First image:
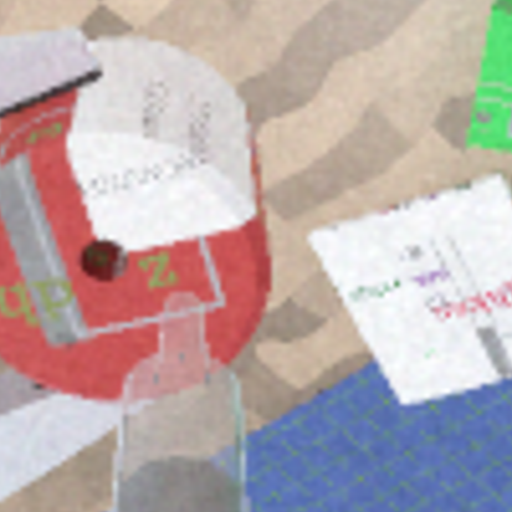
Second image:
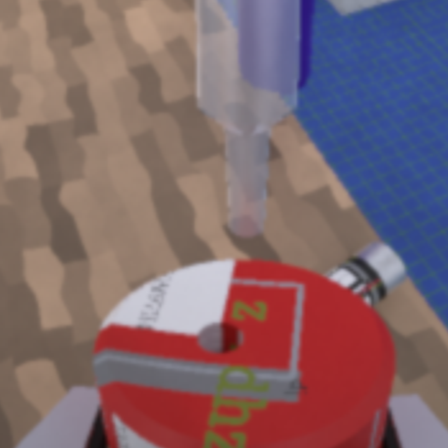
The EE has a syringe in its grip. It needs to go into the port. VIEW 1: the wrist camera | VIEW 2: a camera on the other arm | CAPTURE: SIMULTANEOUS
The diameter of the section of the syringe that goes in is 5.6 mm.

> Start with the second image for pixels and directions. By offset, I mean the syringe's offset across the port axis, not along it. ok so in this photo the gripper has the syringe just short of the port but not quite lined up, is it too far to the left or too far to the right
too far to the right
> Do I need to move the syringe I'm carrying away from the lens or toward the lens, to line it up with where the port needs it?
I need to move it toward the lens.
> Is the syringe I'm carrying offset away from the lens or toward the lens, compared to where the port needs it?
It's offset away from the lens.
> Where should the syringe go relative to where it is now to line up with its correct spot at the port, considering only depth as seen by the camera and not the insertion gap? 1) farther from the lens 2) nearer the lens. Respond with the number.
2
